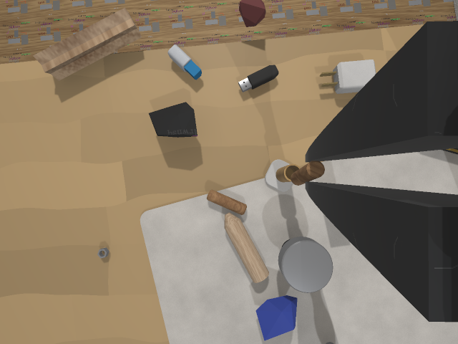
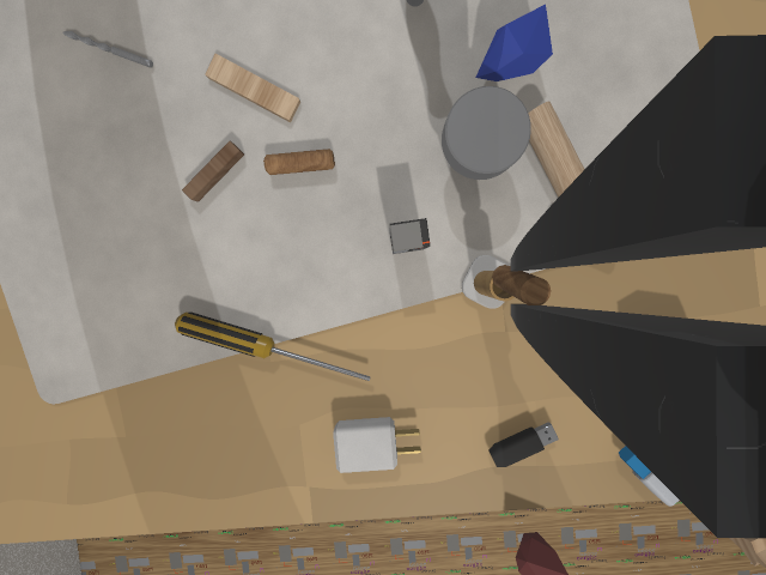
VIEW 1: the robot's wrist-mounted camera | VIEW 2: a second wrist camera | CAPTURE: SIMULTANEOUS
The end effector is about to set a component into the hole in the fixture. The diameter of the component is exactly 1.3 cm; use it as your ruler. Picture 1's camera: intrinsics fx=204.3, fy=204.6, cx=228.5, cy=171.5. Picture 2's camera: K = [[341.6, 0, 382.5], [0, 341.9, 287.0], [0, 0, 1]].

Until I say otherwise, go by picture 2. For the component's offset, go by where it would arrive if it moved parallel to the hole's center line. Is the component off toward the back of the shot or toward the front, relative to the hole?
Toward the front
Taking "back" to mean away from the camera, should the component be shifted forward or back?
back
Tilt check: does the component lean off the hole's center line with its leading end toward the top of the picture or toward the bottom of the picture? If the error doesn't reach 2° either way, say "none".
up
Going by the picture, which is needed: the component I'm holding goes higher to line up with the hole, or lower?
lower
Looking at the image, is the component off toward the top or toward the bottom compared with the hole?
It's off toward the top of the image.
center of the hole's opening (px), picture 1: (292, 172)
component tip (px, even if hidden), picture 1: (297, 178)
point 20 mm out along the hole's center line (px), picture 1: (299, 171)
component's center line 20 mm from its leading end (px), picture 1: (304, 174)
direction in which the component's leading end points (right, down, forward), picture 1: [0.02, 0.19, 0.98]
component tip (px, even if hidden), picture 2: (502, 276)
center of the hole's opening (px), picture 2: (504, 286)
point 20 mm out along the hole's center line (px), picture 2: (517, 288)
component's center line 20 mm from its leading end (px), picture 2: (515, 282)
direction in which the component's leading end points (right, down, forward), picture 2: [0.02, -0.19, 0.98]
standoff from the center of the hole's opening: 4.3 mm
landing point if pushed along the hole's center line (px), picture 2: (500, 275)
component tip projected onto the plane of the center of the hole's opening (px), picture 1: (295, 178)
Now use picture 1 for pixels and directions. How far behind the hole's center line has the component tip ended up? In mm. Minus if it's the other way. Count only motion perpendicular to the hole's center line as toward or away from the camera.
1.7
